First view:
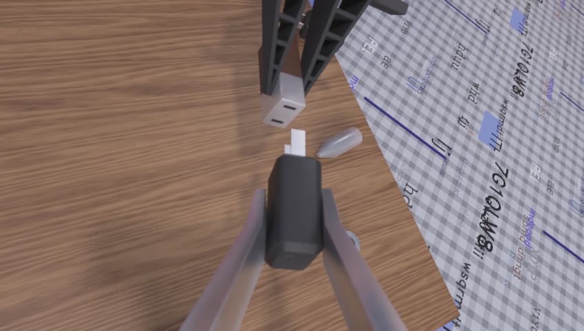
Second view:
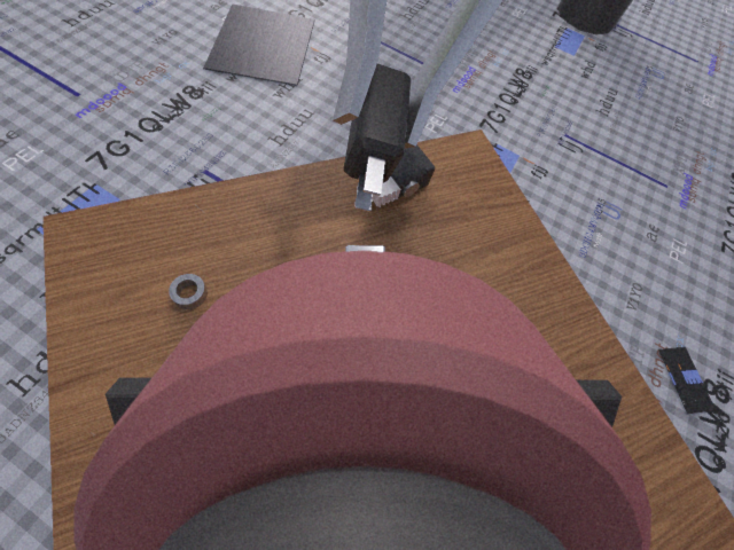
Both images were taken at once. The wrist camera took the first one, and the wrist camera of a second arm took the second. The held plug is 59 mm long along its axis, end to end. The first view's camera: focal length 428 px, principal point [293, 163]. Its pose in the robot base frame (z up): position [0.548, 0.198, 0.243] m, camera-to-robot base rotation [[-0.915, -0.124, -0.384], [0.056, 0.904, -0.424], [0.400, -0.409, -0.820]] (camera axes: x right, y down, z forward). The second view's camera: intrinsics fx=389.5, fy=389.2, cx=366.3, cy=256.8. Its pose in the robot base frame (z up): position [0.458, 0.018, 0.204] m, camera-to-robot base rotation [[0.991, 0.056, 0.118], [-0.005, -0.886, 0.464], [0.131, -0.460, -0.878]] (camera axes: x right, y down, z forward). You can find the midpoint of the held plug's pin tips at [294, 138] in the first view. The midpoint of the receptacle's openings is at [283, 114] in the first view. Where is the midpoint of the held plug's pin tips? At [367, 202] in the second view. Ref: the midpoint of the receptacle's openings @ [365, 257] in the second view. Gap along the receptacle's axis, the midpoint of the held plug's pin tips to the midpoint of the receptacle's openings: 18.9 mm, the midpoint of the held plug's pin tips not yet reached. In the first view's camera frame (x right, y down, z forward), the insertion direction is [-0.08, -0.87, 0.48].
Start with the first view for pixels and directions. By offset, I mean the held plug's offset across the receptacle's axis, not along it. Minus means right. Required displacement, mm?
4.1 mm

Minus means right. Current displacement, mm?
-4.1 mm

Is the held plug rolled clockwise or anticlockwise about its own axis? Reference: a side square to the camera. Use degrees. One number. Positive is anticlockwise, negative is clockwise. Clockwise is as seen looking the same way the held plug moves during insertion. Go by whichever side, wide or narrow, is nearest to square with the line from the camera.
-14.0

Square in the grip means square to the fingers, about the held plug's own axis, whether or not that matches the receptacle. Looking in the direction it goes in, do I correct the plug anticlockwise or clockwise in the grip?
anticlockwise

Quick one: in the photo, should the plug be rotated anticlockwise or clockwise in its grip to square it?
It should be rotated anticlockwise in its grip.

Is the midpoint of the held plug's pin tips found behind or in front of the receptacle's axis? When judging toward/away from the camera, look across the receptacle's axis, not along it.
In front

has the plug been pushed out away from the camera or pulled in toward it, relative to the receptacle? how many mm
pulled in toward the camera, 7.4 mm

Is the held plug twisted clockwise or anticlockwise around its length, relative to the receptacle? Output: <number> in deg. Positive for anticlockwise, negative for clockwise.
16.0

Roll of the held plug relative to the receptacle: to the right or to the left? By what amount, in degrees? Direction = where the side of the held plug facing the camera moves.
Left, 16.0°

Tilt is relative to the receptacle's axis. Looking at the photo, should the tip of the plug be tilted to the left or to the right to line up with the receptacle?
To the left.

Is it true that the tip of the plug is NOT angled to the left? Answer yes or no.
yes

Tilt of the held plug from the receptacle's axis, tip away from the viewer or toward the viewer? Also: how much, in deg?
Away, 3.5°
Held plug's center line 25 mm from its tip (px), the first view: [293, 185]
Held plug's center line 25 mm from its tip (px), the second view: [374, 148]
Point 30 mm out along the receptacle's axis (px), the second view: [365, 189]
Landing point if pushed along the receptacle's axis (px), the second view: [366, 247]
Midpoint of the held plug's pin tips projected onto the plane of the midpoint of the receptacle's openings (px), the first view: [290, 104]

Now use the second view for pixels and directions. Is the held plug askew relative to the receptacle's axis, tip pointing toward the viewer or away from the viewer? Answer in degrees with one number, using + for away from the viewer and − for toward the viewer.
0.1

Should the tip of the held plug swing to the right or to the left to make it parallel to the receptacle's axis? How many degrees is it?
Right, 6.4°

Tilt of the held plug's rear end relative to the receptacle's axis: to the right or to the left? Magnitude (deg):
Right, 6.4°
